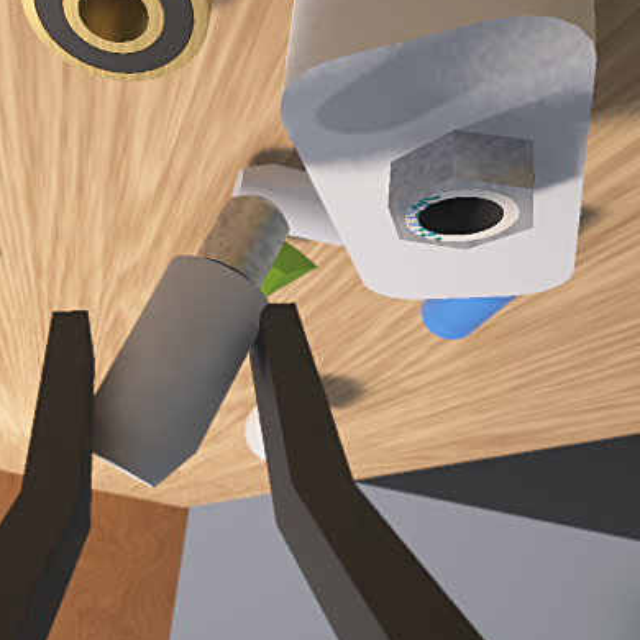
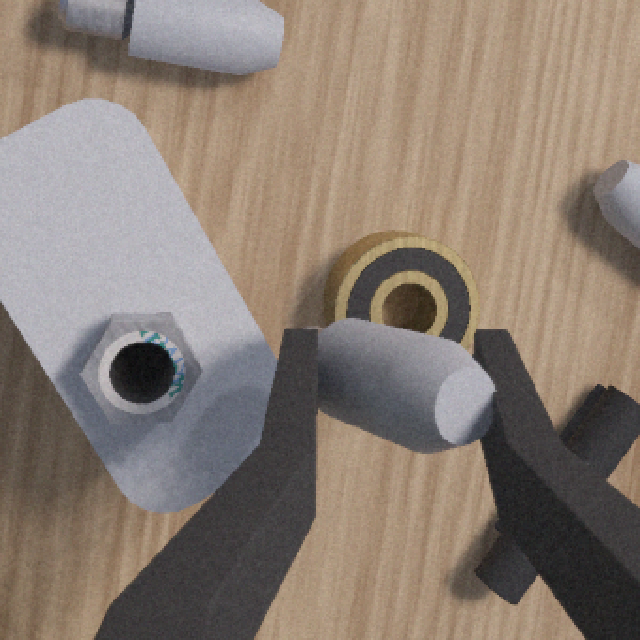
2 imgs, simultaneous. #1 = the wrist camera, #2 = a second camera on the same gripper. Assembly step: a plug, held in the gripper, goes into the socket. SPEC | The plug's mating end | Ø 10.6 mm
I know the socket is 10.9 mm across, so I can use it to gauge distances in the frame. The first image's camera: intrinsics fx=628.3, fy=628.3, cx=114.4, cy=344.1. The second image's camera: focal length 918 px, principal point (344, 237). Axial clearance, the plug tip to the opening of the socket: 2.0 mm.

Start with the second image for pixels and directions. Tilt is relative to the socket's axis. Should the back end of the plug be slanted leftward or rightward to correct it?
It should be slanted leftward.
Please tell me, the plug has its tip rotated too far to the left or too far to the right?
Too far to the left.
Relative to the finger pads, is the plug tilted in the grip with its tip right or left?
Left
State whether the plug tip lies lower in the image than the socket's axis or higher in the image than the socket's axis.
Higher
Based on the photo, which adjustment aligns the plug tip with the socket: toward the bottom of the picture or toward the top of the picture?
Down
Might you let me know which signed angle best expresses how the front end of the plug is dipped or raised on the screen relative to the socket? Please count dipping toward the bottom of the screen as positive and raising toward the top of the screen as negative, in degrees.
+3°
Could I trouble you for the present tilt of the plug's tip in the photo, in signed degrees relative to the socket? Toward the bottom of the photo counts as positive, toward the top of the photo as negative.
+3°
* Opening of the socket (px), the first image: (459, 216)
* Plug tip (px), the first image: (261, 210)
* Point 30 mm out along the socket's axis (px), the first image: (452, 420)
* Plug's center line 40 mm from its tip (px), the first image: (134, 443)
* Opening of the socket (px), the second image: (142, 372)
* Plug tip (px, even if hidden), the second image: (305, 355)
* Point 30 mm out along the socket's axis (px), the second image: (145, 425)
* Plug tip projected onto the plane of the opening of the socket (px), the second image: (303, 352)
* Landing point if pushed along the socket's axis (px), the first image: (262, 198)
